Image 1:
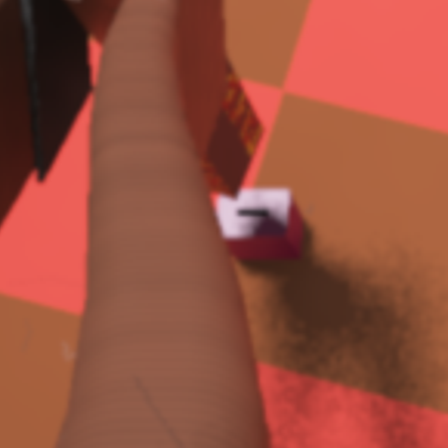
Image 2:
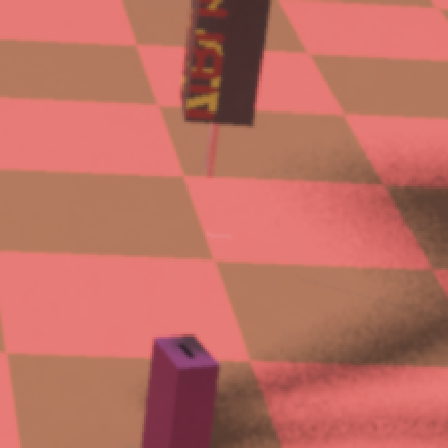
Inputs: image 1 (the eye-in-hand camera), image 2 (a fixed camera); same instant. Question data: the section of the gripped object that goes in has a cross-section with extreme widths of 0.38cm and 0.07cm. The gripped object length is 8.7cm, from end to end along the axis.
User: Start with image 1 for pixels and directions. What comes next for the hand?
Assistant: Twist the gripped object 18 degrees counterclockwise, as seen from its tail end. Then guide it straight in.
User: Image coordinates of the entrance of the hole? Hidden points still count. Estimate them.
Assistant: (252, 213)
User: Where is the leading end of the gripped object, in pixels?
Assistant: (223, 168)
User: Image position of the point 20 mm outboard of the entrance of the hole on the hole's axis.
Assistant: (227, 175)
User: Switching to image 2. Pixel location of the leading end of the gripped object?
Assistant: (208, 172)
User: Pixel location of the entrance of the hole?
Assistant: (186, 350)
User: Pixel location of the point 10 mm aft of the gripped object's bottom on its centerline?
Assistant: (219, 89)
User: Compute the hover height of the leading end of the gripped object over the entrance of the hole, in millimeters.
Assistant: 23
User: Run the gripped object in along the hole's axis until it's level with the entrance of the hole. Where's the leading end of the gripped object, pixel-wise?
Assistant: (186, 350)
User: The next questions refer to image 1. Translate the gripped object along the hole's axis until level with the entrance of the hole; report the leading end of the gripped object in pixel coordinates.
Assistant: (252, 212)
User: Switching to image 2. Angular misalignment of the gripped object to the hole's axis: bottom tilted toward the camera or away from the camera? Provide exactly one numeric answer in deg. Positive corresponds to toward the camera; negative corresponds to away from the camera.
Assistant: 0
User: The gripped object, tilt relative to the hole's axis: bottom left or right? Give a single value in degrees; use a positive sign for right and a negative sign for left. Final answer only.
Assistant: 0
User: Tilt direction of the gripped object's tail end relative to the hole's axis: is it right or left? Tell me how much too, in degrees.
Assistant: 0 degrees
